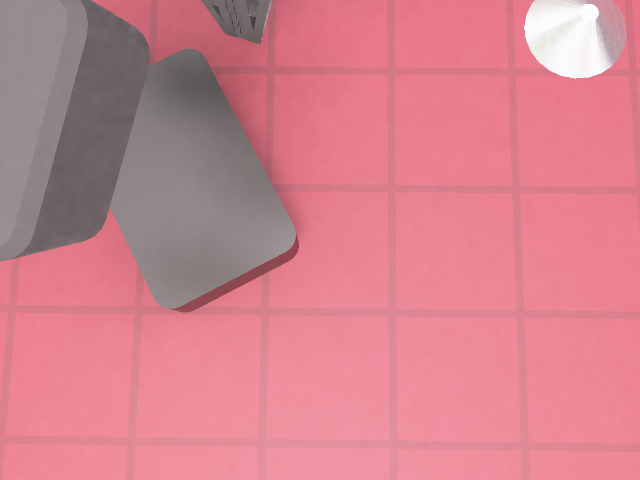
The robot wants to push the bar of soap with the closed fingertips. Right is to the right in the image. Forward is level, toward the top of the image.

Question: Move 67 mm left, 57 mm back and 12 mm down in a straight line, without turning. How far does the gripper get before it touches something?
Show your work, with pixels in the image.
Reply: Path of the gripper's tip: (245, 32) to (77, 183)
Height above the table: 9 mm to -4 mm
After 18 mm, a finger hits the bar of soap at (191, 48).
Answer: About 18 mm
